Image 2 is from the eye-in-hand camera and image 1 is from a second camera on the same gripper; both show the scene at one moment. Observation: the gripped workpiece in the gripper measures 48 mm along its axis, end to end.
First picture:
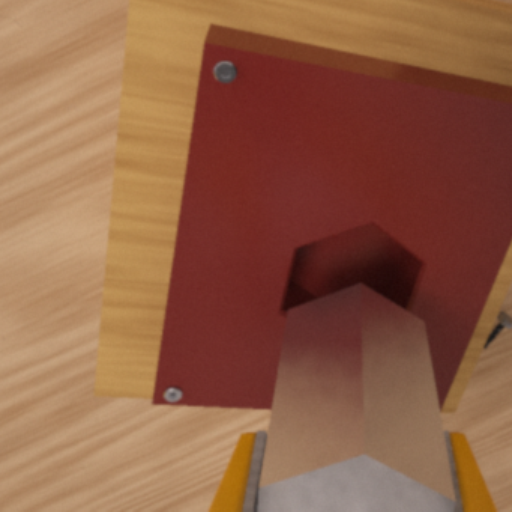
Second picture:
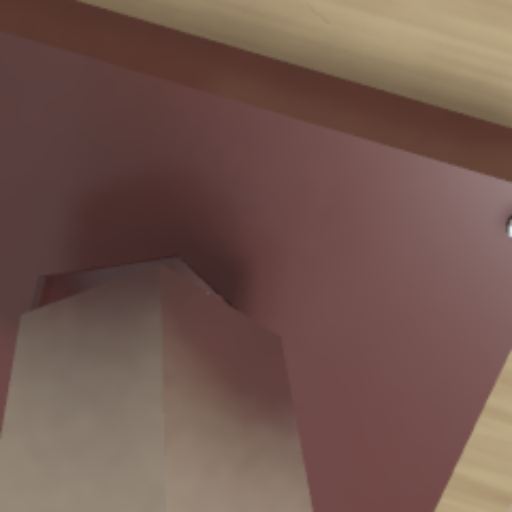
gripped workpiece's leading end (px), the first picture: (352, 346)
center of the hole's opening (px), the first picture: (353, 288)
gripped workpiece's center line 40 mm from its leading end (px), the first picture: (352, 490)
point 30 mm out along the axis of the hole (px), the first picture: (373, 371)
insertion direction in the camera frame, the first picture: [-0.16, -0.42, 0.89]
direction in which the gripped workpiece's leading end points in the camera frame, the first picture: [0.00, -0.39, 0.92]
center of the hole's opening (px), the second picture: (142, 371)
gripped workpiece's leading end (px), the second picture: (143, 385)
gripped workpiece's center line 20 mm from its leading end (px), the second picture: (143, 500)
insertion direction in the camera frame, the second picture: [0.16, -0.35, 0.93]
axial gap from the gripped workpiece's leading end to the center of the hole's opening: 13 mm
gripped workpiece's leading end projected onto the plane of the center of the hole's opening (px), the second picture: (157, 327)
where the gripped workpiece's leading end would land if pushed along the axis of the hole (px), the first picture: (345, 312)

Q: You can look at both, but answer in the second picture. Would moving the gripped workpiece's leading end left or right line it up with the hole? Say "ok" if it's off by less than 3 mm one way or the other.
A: ok

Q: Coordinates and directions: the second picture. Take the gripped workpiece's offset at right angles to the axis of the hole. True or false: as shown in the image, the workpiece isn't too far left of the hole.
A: True

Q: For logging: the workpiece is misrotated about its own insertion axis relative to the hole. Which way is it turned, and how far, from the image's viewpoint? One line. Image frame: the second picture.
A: counterclockwise 8 degrees

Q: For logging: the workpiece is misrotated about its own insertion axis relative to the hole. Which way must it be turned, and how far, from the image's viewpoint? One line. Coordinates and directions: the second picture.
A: clockwise 8 degrees

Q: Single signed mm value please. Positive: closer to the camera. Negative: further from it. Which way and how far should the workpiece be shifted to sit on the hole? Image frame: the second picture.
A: -9

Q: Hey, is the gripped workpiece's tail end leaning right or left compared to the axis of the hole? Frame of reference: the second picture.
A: right
